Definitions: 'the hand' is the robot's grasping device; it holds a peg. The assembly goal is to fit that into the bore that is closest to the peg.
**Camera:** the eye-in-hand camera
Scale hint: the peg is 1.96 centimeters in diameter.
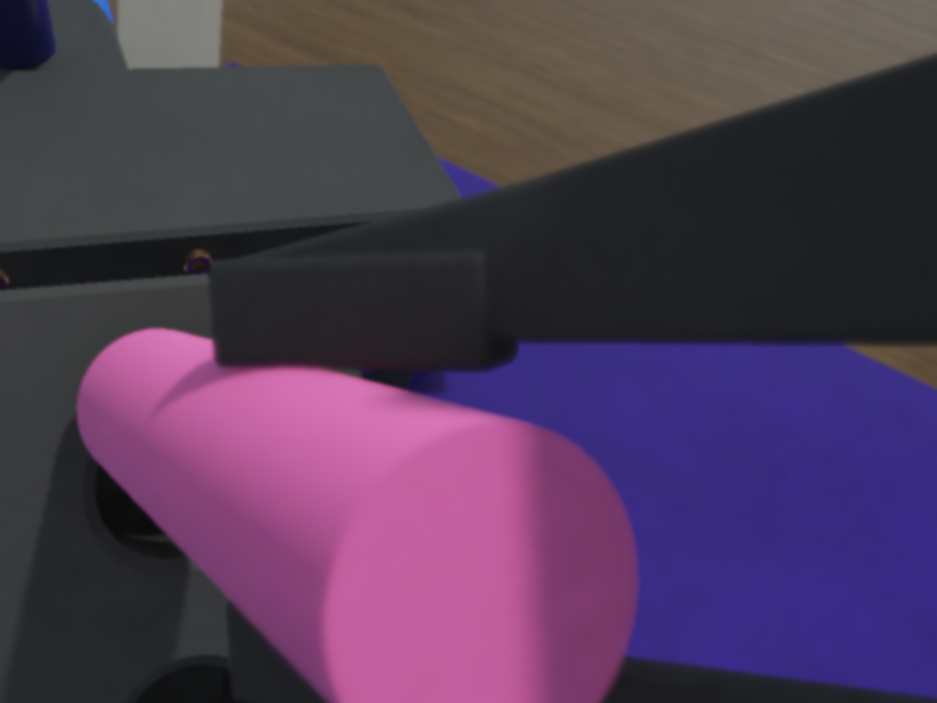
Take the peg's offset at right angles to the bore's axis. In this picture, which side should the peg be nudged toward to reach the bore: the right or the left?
It should be nudged toward the right.
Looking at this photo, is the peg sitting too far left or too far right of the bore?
It's sitting too far left.
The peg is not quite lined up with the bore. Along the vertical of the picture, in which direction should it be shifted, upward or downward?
Downward
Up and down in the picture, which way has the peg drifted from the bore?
Up
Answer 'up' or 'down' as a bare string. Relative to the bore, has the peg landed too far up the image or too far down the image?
up
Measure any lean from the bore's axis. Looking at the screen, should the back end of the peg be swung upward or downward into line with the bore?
upward
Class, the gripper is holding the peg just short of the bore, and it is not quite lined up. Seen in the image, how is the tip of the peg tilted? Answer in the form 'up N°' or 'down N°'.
up 3°
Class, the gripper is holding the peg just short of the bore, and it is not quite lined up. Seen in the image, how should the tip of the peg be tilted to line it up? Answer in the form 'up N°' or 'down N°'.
down 3°
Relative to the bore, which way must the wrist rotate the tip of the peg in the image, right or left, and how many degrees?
Right, 2 degrees
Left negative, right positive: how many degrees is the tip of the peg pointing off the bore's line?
-2°
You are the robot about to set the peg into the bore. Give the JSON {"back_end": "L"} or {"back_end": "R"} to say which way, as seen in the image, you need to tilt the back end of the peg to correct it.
{"back_end": "L"}
